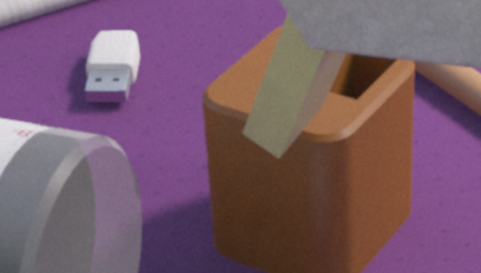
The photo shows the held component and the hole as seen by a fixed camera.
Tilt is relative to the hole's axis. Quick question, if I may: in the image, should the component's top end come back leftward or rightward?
It should come back 15° leftward.
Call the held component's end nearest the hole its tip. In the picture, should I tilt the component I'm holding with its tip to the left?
No
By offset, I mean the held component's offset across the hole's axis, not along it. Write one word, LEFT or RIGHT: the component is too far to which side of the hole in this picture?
LEFT
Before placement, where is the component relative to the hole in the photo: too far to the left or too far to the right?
It's too far to the left.
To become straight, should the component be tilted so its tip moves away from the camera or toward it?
It should be tilted so its tip moves toward the camera.
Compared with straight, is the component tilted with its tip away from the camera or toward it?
It's tilted with its tip away from the camera.
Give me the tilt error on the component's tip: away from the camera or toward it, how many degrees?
Away from the camera, 23°
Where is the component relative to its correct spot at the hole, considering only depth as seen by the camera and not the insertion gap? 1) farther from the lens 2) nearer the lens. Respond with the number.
2
